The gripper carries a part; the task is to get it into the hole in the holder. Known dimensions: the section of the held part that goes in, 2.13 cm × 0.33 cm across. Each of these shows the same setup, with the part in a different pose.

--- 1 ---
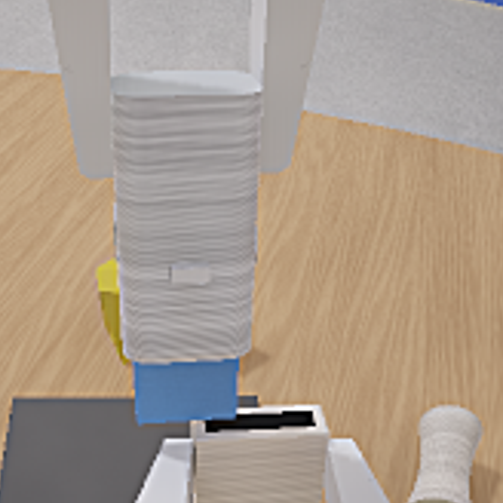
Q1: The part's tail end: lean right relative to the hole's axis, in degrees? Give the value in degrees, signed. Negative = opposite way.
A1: 0
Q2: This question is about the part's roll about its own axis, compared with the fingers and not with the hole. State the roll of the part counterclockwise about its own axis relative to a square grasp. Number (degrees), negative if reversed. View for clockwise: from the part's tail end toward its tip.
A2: 0
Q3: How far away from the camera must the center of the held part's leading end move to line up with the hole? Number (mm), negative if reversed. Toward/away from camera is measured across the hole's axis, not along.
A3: +1.5
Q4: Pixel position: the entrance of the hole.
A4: [260, 421]
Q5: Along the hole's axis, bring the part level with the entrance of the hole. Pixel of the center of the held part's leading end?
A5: [186, 423]
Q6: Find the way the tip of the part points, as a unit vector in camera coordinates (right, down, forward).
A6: [-0.03, 0.82, 0.57]

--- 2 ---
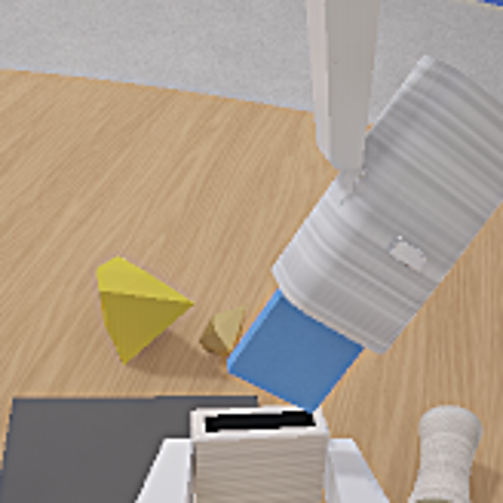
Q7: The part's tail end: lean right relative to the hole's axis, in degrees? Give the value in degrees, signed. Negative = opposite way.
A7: +31
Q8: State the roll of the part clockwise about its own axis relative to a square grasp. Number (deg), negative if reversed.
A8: -1
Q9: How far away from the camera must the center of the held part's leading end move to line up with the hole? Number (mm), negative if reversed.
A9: +5.0
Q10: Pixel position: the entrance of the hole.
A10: [260, 421]
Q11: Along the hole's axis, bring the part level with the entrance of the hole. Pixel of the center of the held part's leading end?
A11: [266, 436]
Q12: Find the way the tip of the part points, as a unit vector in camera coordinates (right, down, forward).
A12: [-0.55, 0.75, 0.36]

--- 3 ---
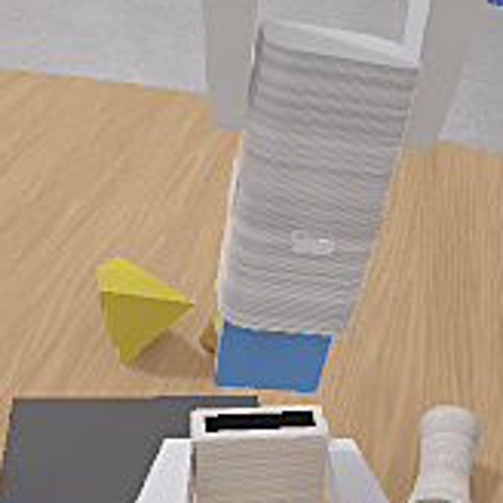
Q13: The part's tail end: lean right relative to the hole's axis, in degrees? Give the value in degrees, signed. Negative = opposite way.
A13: +7
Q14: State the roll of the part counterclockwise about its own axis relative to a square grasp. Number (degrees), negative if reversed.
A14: +5
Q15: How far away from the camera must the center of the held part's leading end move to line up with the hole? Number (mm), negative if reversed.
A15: +3.0
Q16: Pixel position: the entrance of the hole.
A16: [260, 421]
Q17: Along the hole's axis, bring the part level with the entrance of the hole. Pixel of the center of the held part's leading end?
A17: [261, 429]
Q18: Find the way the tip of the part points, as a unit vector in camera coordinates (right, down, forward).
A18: [-0.15, 0.77, 0.62]

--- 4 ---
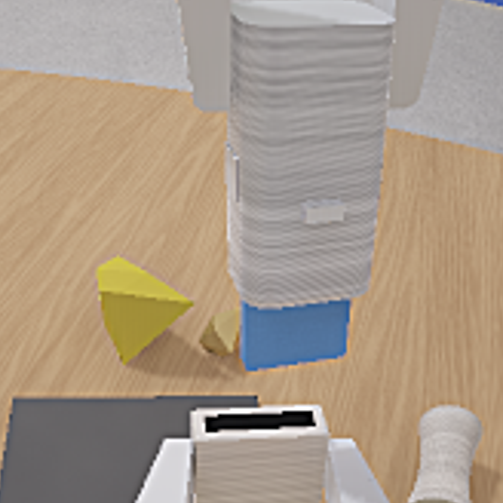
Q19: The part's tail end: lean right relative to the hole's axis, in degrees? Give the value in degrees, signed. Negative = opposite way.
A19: -1
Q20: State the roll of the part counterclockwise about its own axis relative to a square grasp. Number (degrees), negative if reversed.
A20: +7
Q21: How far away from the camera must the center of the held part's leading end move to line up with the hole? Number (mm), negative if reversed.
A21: -0.8
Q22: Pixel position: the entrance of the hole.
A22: [260, 421]
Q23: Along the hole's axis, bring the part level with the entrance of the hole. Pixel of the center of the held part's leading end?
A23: [288, 420]
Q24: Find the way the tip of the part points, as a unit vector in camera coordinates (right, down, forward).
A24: [0.00, 0.77, 0.64]

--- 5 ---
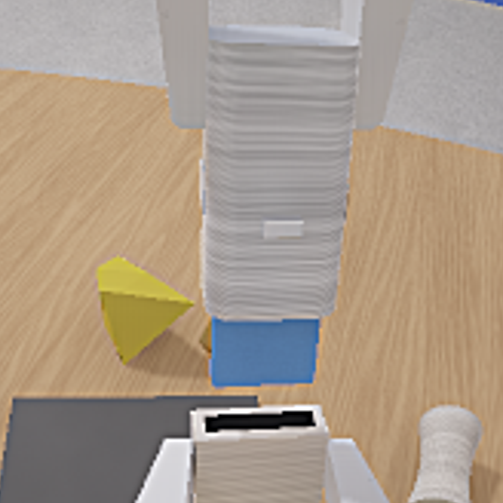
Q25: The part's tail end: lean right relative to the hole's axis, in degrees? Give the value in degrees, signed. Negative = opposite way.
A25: 0
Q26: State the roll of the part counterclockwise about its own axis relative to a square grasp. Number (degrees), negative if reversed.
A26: 0
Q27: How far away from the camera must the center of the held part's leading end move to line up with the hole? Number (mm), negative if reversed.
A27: 0.0
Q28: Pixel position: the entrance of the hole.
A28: [260, 421]
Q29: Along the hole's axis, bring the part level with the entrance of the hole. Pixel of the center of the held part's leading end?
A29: [260, 421]
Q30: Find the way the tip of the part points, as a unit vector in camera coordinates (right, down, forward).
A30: [-0.03, 0.82, 0.57]

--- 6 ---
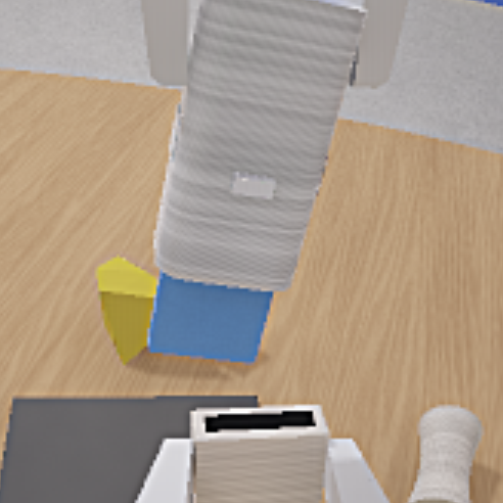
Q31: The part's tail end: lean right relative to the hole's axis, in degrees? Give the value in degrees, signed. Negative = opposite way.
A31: +10
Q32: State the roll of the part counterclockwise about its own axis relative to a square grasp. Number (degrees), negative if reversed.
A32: 0
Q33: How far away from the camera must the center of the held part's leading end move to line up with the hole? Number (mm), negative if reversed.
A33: +4.8
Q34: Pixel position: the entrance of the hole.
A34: [260, 421]
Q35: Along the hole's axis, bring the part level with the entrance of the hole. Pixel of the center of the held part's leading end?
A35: [200, 433]
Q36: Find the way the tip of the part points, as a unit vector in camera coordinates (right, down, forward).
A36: [-0.21, 0.81, 0.54]

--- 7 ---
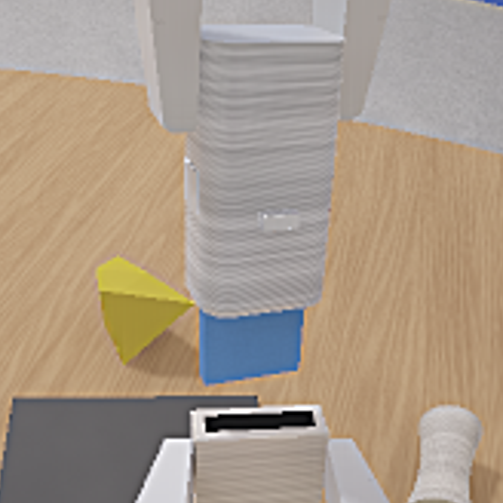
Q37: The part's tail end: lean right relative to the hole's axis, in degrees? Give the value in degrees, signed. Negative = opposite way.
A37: 0
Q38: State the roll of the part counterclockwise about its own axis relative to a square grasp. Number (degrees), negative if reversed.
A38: 0
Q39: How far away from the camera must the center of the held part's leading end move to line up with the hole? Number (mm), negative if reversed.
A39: -2.7
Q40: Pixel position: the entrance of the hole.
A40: [260, 421]
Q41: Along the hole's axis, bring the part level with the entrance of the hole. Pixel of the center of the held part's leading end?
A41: [247, 412]
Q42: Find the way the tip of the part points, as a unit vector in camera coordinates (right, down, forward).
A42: [-0.03, 0.82, 0.57]

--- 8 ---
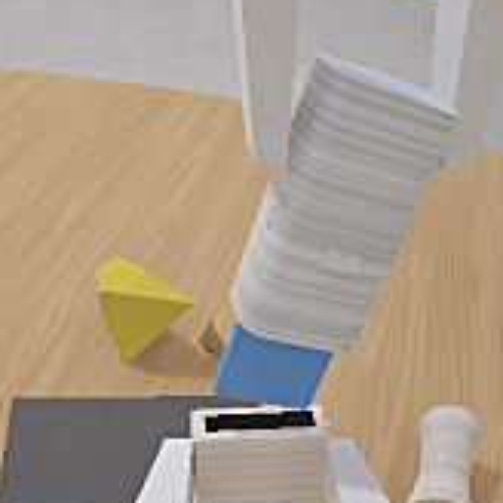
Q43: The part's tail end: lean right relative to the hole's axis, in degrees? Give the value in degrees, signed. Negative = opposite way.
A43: +16
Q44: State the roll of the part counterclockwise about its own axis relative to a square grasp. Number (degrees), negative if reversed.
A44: +1
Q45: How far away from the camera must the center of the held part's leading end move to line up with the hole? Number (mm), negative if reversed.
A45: -0.6
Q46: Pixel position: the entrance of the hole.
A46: [260, 421]
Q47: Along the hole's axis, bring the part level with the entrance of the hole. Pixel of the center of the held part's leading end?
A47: [258, 419]
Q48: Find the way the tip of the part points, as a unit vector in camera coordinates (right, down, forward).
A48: [-0.31, 0.79, 0.53]
